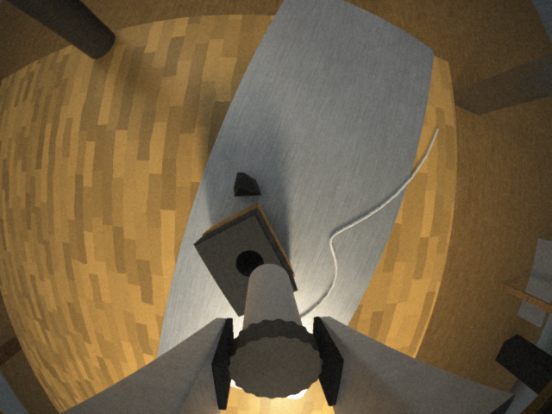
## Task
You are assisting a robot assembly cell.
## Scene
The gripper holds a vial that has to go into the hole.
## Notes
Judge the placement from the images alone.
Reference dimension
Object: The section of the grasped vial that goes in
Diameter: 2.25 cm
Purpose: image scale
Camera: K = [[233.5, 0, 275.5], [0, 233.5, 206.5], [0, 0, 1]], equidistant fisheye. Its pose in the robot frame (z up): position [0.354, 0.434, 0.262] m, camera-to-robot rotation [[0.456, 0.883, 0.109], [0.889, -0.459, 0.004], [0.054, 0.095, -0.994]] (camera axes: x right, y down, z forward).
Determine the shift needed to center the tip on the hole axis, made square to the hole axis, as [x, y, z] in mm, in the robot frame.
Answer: [3.0, -17.7, 0.0]
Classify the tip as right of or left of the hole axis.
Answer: Right
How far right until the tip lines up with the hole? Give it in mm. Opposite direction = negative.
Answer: -14
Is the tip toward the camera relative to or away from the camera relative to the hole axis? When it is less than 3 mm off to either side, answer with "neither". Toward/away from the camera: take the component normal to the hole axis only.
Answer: Toward
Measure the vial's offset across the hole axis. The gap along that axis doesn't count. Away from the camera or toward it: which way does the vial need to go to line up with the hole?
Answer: away
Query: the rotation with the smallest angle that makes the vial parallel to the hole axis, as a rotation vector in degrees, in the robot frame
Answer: [0, 0, 0]
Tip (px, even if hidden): (269, 281)
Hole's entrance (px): (249, 263)
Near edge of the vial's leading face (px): (270, 265)
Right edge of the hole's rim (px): (263, 264)
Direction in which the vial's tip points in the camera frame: [-0.05, -0.10, 0.99]
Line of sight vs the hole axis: 20°
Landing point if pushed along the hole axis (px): (267, 251)
